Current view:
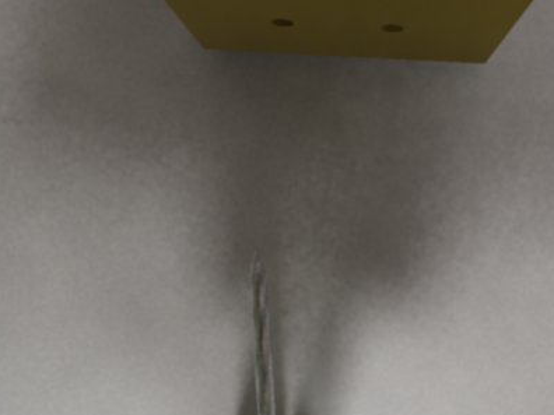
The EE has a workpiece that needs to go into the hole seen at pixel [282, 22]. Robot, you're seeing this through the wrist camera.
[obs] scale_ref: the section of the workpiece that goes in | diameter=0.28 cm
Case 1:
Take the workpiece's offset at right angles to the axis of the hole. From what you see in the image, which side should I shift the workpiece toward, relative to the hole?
The right

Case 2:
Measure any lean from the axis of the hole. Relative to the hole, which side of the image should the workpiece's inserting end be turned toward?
Right

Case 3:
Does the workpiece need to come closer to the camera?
Yes.

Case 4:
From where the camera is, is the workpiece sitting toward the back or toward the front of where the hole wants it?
back

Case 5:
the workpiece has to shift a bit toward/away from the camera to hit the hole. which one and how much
toward, 6.5 mm

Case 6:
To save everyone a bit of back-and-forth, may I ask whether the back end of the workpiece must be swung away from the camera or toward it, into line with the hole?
Toward

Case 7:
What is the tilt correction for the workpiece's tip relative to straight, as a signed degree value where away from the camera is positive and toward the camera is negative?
+2.7°

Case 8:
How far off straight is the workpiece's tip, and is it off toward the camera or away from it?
2.7°, toward the camera
